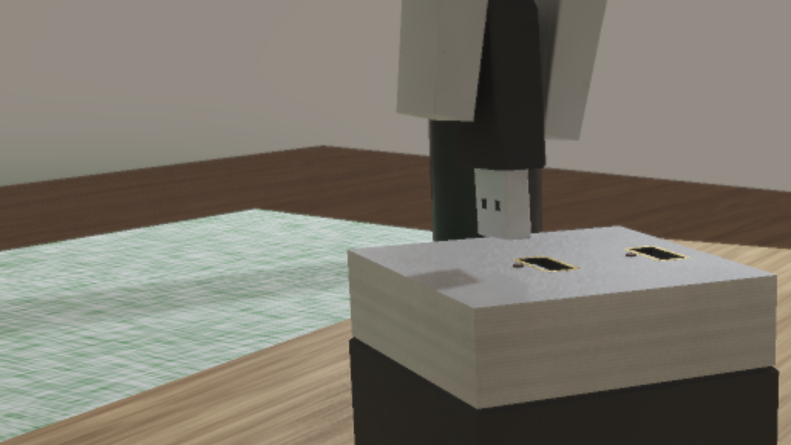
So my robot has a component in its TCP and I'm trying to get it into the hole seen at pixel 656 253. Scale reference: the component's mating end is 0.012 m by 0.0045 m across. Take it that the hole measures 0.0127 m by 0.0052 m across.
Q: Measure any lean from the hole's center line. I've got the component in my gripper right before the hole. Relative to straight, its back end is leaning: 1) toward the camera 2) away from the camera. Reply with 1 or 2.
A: 2
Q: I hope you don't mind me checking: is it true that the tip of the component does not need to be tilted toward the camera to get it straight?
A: Yes
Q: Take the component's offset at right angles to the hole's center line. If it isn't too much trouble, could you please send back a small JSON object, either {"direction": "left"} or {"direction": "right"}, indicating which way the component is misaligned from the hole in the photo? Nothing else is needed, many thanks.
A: {"direction": "left"}
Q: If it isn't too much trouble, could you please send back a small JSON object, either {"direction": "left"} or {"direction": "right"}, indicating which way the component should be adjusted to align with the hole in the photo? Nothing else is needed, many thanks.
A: {"direction": "right"}
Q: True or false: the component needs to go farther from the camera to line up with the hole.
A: True
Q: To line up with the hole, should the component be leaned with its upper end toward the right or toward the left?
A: Its upper end should be leaned toward the right.
